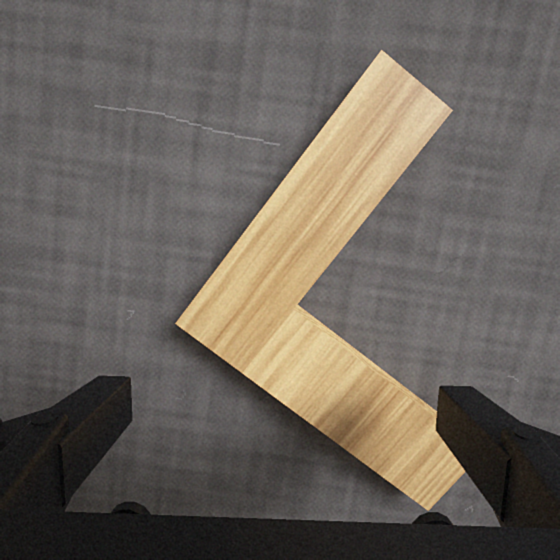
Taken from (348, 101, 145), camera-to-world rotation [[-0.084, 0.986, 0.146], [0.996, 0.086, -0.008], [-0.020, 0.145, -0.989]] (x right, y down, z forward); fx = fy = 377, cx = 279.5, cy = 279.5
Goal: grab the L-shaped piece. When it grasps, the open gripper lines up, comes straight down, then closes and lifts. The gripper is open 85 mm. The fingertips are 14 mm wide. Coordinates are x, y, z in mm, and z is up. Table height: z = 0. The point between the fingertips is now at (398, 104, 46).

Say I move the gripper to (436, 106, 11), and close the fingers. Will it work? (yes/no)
no

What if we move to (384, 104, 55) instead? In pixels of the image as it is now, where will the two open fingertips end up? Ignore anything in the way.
(119, 366) and (457, 375)

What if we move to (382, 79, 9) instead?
(106, 308) and (335, 314)

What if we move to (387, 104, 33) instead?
(150, 347) and (424, 354)
